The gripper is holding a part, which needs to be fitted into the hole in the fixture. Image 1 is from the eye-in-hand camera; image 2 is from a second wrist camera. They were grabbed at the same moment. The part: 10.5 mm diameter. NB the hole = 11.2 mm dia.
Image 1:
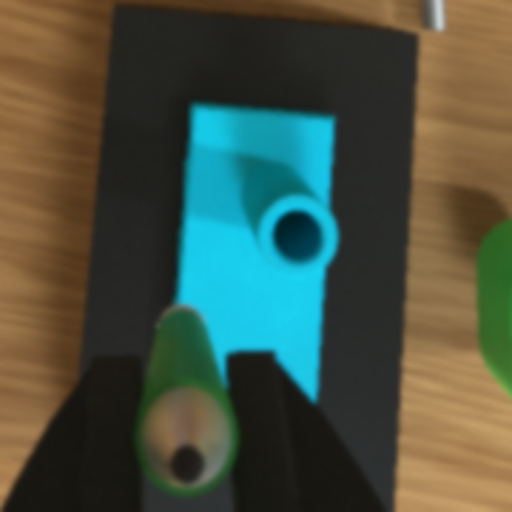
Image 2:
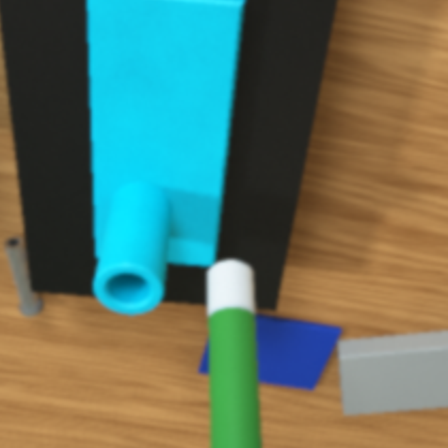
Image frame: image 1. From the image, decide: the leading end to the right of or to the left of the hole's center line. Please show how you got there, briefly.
Leading end at (182, 331), hole at (297, 235)
Gap along the axis ≈ 9.9 mm
Pushed straight in, it lands at (180, 314)
Its miss has a component of 136.4 px left
Scale that way ≈ 4.55 px/mm
Offset = 136.4 / 4.55 = 30.0 mm
So: Left

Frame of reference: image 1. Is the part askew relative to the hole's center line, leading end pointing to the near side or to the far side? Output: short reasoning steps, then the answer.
If it were straight, the part would be seen about 20° from end-on
It's seen about 5° from end-on
Its back end leans 20 - 5 = 15° to the near side, so its leading end points to the far side
So: Far side

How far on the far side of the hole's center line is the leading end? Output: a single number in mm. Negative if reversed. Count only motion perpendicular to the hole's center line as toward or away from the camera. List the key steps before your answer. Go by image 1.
Image 1: leading end at (182, 331), hole at (297, 235)
Image 2: leading end at (230, 270), hole at (128, 290)
Let g be the gap along the axis, d the offset away from image 1's camera, and s the offset to the right in image 1
s ≈ -29.9 mm
In image 1 it looks 3.5 mm out along the axis: 0.3 g + 0.93 d + 0.2 s = 3.5
In image 2 it looks -8.3 mm out along the axis: 0.69 g - 0.62 d + 0.36 s = -8.3
Solving: g = 9.9 mm, d = 7.0 mm
So: 7.0
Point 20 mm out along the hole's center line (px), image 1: (313, 263)
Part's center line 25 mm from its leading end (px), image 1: (182, 344)
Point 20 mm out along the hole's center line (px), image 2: (119, 348)
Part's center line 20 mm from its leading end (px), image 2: (232, 347)
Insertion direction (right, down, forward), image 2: [0.01, -0.67, 0.74]
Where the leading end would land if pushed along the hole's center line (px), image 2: (230, 243)

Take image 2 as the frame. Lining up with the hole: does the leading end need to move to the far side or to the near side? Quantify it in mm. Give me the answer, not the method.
19.0 mm to the far side

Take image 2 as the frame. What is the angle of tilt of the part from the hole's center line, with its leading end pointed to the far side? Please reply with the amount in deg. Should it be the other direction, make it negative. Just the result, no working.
-14

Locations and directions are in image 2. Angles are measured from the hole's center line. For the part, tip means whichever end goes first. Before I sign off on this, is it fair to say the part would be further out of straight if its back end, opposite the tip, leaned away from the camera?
Yes
